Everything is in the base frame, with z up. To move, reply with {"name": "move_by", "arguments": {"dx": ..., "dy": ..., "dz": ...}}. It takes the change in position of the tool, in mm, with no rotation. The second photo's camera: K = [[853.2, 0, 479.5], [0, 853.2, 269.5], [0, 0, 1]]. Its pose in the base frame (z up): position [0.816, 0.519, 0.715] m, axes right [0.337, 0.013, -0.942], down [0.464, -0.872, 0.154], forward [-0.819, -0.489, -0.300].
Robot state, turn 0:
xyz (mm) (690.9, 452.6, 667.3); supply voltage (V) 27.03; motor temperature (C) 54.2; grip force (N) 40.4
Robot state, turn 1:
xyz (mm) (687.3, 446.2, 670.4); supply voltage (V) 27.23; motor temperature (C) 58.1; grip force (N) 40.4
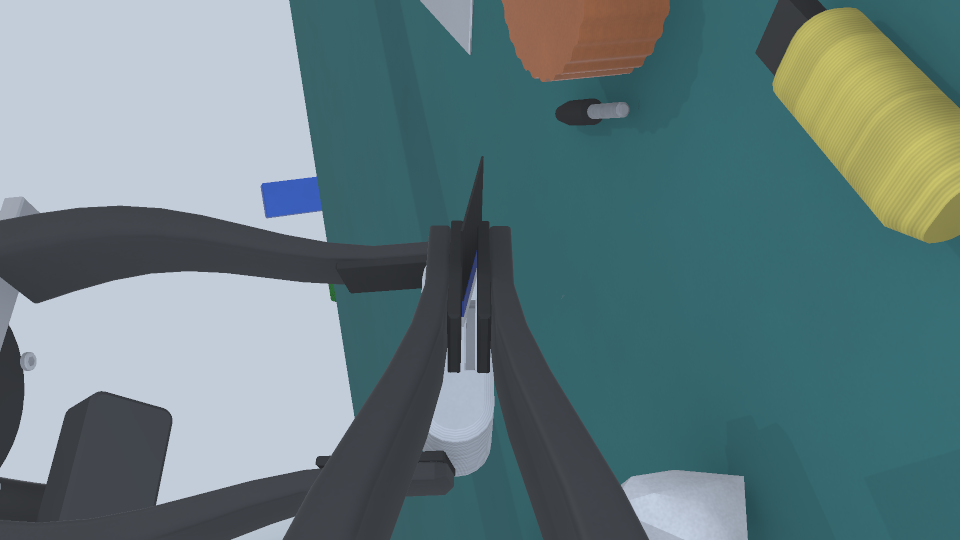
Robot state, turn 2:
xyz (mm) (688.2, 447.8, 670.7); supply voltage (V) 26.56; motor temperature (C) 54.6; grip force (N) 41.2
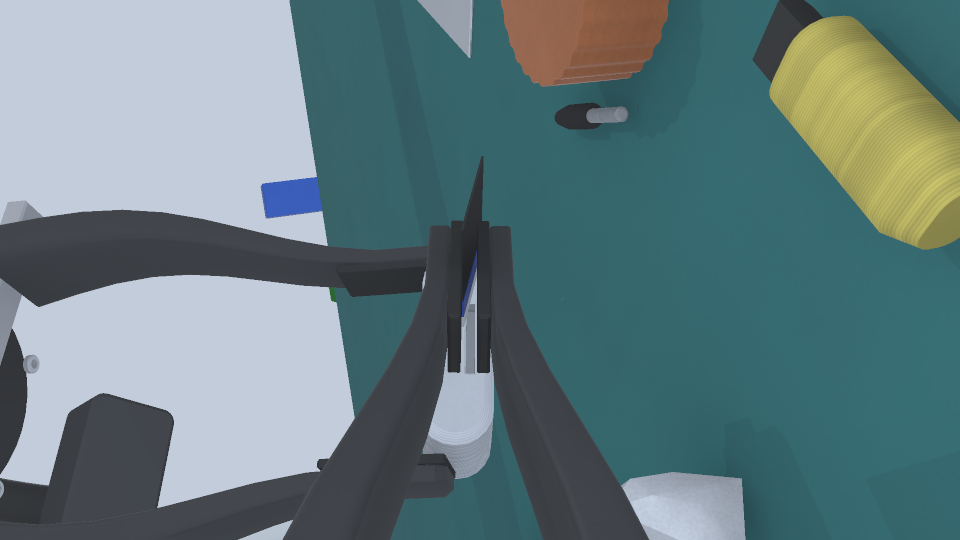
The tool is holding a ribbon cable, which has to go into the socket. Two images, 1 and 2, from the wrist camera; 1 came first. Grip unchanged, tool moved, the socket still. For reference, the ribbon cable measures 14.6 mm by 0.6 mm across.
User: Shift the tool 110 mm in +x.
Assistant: {"name": "move_by", "arguments": {"dx": 110.0, "dy": 0.0, "dz": 0.0}}
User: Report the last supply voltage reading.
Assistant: 26.56 V
